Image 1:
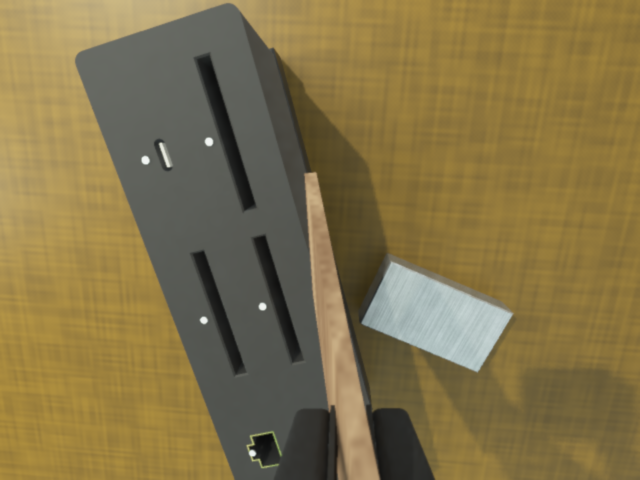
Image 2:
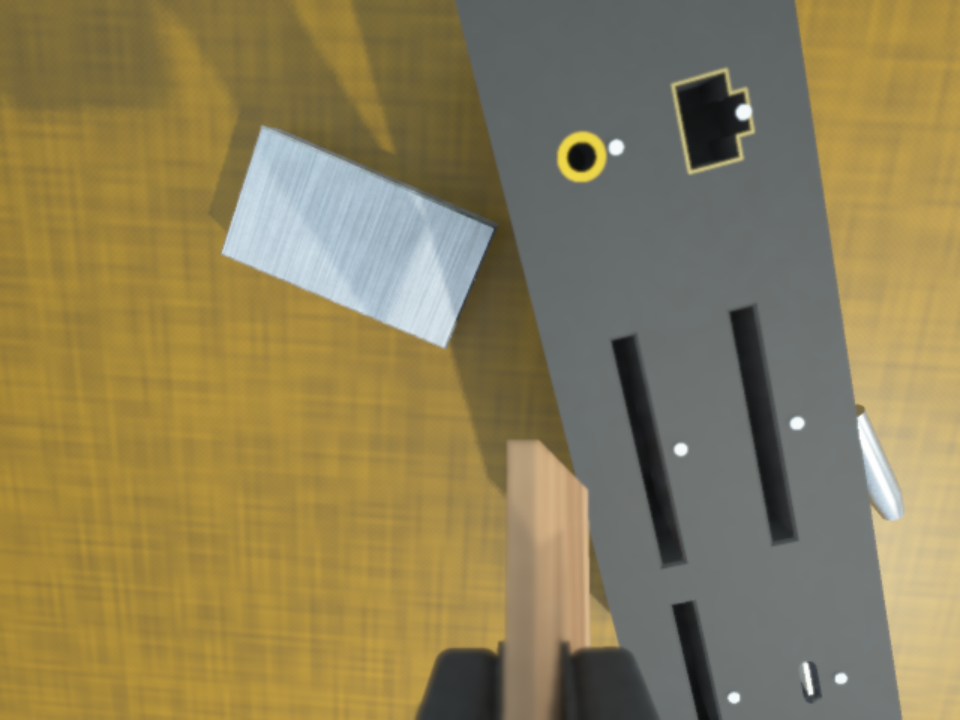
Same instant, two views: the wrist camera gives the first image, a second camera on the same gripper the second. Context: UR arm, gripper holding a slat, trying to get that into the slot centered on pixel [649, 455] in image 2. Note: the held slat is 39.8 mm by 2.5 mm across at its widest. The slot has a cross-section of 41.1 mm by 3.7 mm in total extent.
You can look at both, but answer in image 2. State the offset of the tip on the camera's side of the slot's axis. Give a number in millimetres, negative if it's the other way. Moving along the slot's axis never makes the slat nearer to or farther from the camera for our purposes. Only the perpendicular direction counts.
-18.0
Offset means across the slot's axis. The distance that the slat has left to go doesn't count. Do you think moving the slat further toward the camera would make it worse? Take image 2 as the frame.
No
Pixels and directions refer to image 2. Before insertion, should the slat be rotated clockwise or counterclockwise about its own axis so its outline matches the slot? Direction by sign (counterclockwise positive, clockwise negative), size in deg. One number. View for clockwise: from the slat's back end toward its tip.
+12
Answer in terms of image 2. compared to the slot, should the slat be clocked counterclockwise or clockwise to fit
counterclockwise
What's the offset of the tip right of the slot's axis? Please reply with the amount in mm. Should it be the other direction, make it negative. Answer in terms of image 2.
-17.3
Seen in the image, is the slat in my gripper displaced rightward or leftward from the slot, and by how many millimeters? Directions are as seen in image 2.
Leftward, 17.3 mm
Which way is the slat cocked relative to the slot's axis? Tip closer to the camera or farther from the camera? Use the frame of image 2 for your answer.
farther
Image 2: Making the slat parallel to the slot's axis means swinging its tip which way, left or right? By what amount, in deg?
1° left
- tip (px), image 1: [314, 240]
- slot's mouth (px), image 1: [279, 302]
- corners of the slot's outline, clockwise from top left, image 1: [252, 238], [265, 235], [304, 361], [292, 363]
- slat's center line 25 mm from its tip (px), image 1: [327, 324]
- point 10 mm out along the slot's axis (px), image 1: [273, 317]
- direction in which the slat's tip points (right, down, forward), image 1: [-0.12, -0.67, 0.73]
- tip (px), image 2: [582, 620]
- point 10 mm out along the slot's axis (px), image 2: [661, 481]
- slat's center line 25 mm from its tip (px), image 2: [567, 644]
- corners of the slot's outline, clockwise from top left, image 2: [611, 341], [634, 335], [684, 561], [662, 566]
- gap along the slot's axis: 13.0 mm
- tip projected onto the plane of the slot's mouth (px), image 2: [575, 573]
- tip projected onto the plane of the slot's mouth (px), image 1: [317, 229]
